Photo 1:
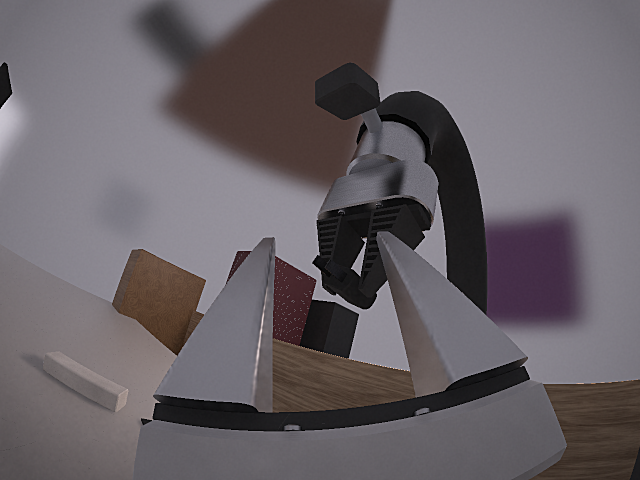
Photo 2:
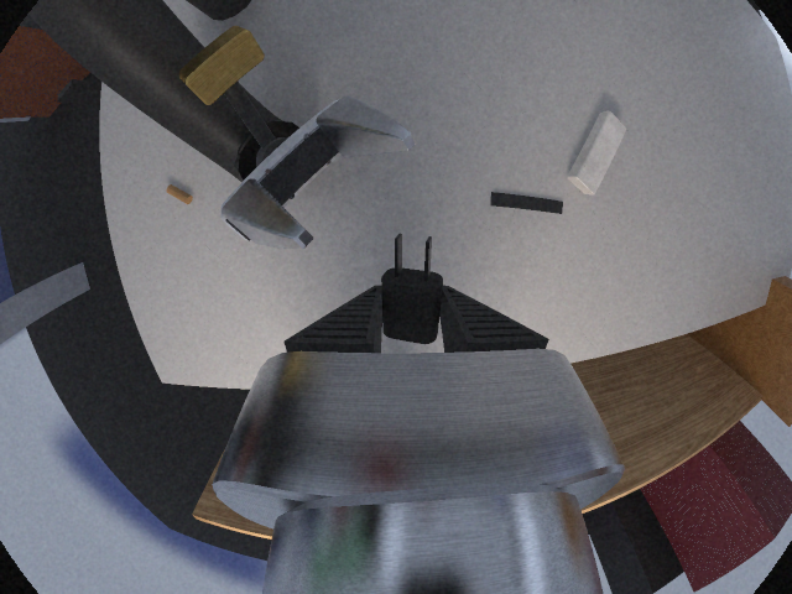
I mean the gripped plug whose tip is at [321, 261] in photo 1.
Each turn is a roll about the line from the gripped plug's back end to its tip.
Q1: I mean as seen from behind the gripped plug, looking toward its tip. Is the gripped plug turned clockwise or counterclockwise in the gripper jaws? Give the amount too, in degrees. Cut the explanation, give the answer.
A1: Counterclockwise, 16 degrees
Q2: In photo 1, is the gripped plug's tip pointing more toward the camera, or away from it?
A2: Toward
